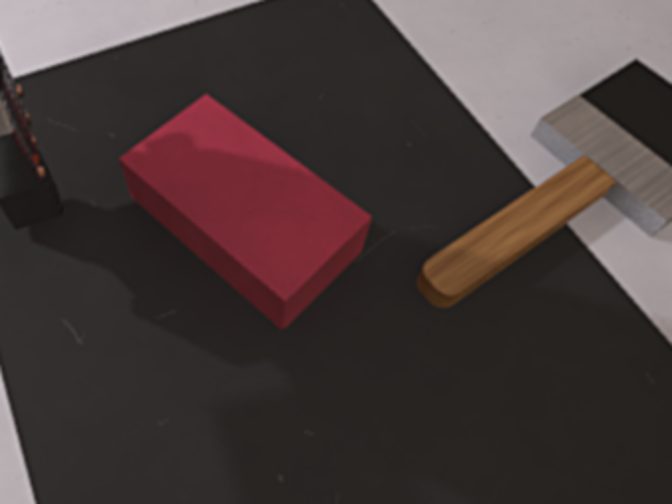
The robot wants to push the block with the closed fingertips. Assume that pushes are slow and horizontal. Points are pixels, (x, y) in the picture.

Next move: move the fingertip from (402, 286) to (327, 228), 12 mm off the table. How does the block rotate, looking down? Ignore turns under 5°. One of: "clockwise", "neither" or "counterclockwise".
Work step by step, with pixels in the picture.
In the picture, it goes mostly left.
The center of mass is at (242, 205).
The push's line passes above the center of mass.
Pushing left, above the center of mass, turns it counterclockwise.
Answer: counterclockwise
